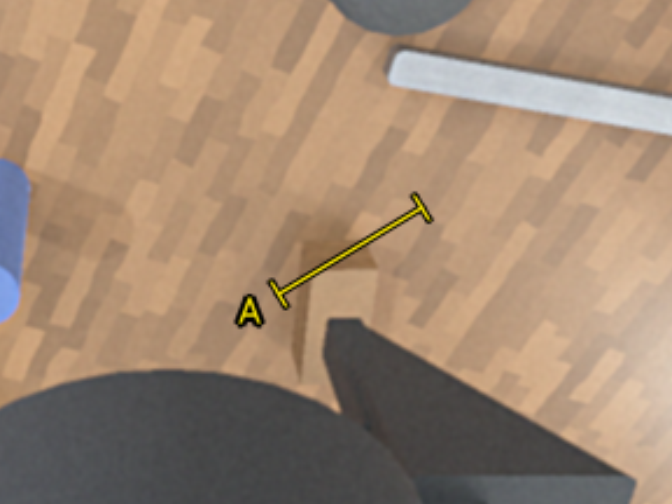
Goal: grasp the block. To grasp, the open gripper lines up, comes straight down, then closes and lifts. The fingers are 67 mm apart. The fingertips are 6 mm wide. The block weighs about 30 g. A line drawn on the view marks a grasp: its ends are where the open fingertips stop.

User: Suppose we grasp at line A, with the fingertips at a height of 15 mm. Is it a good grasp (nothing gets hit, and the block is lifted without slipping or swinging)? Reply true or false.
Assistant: false
